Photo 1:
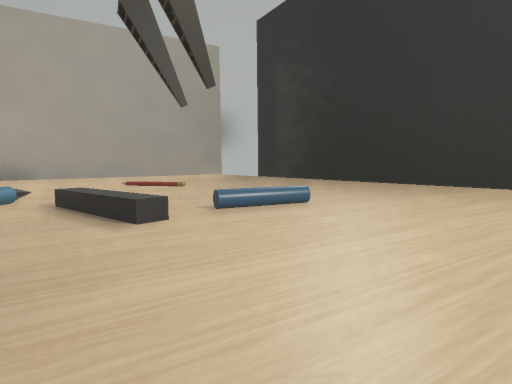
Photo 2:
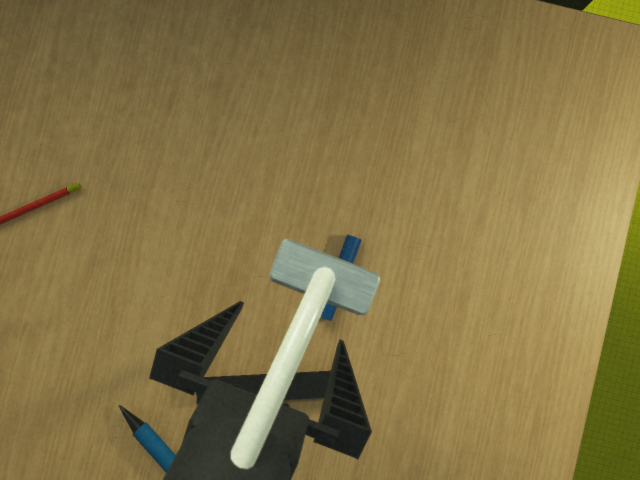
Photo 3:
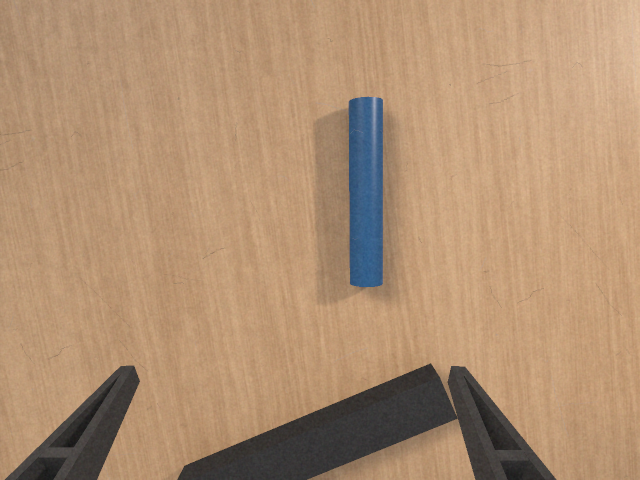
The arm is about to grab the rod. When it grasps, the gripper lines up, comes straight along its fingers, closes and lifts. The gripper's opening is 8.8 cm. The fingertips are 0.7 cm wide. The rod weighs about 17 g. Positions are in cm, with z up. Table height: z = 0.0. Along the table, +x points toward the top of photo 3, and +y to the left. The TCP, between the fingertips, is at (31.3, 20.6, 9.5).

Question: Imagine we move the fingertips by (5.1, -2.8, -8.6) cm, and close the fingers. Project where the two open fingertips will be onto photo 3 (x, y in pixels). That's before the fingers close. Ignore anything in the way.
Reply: (274, 196) and (455, 195)

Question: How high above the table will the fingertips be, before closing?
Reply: 0.9 cm

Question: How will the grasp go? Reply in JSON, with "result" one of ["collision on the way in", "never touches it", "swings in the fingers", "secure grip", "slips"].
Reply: {"result": "secure grip"}
